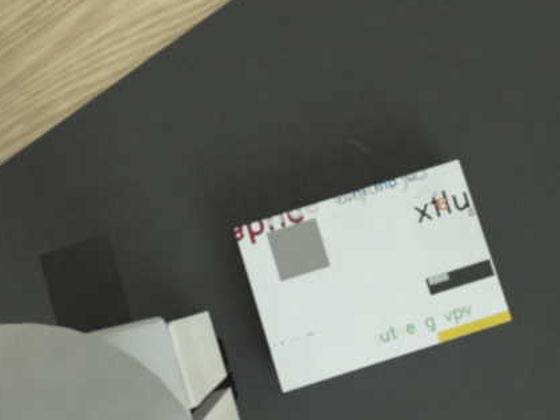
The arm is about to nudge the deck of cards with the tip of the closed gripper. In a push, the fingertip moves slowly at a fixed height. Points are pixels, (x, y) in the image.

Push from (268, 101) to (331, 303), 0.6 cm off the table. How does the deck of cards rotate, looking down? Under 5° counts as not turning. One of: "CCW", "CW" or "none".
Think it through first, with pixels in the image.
In the image, it goes mostly down.
The center of mass is at (370, 274).
The push's line passes left of the center of mass.
Pushing down, left of the center of mass, turns it counterclockwise.
Answer: CCW
